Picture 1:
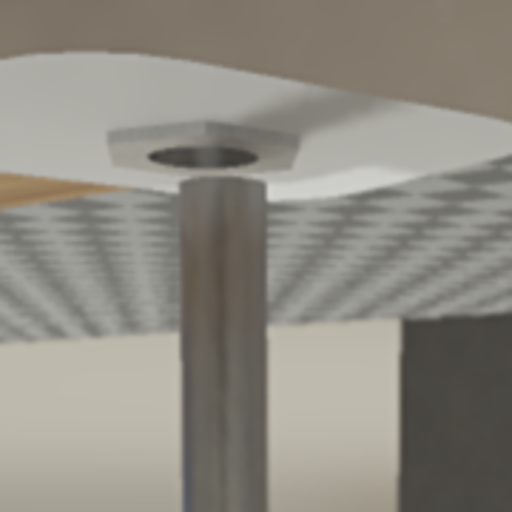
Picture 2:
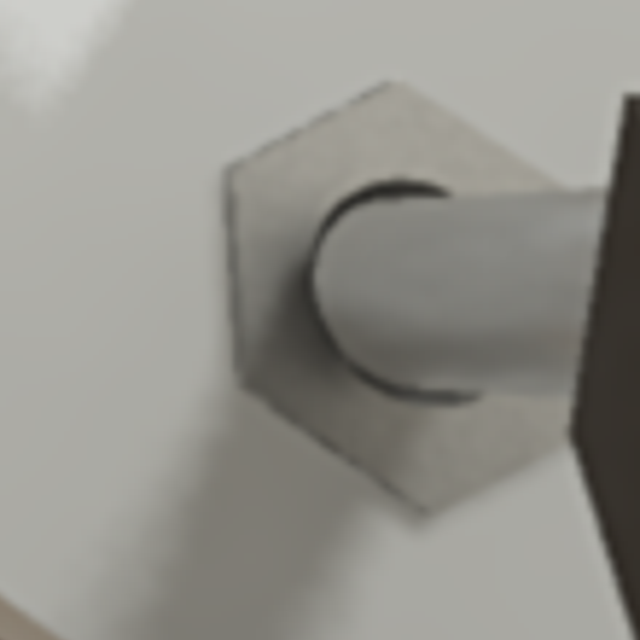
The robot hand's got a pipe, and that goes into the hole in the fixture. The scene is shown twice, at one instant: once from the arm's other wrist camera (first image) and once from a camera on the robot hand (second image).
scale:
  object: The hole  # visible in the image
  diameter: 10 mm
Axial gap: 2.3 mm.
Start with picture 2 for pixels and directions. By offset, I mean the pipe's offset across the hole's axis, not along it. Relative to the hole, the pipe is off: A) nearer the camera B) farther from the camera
A
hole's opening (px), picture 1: (203, 158)
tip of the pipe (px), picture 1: (222, 184)
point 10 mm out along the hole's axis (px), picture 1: (204, 273)
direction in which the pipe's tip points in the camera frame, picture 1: [0.00, -0.99, -0.14]
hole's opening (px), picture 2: (418, 292)
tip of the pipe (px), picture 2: (404, 293)
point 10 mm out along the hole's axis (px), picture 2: (529, 293)
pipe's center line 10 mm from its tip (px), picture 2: (515, 293)
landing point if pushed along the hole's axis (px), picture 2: (381, 292)
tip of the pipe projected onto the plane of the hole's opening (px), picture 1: (222, 158)
